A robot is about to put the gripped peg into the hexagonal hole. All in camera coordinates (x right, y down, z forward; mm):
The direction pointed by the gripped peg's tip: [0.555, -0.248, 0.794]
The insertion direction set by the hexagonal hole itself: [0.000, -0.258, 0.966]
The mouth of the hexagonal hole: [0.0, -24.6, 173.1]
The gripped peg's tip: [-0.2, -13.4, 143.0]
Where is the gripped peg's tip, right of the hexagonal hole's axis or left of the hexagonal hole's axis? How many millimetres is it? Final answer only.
left, 0.2 mm
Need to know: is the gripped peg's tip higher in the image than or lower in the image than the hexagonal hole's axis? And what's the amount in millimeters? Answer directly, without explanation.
lower, 3.1 mm
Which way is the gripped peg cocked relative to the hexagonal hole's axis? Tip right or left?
right
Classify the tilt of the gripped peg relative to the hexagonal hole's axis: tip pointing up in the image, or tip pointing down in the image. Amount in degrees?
up, 1.9°
